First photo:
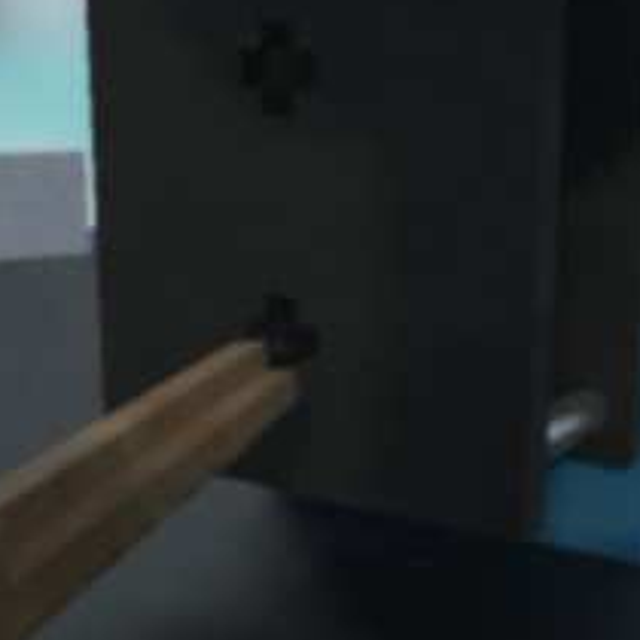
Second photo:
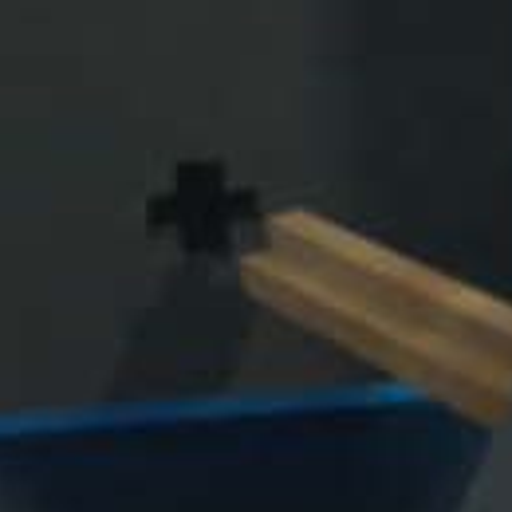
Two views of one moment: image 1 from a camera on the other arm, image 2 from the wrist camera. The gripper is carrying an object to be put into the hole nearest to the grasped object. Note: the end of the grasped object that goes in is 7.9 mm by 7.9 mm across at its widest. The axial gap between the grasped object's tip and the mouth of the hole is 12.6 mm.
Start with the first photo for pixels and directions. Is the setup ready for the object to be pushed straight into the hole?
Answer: Not yet. Tilt the object's rear end 5 degrees up in the image and 20 degrees away from the camera, pivoting on its tip. Twist it 5 degrees clockwise, as seen from its rear end. Shift the object 3.1 mm up in the image and 5.5 mm away from the camera. Then guide it straight in.
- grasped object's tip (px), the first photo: (254, 384)
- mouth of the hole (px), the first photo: (281, 341)
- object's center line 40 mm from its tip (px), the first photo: (56, 527)
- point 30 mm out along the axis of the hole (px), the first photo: (58, 411)
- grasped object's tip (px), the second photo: (289, 261)
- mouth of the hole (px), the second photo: (202, 214)
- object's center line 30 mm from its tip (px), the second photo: (464, 350)
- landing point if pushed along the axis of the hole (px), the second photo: (283, 218)
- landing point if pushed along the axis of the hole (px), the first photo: (333, 356)
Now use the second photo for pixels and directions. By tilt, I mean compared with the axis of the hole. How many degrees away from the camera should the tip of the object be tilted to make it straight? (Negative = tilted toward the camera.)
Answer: -2°
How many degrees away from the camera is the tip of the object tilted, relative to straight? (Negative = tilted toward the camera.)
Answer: 2°
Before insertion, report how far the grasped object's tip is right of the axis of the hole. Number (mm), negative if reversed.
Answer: 6.3
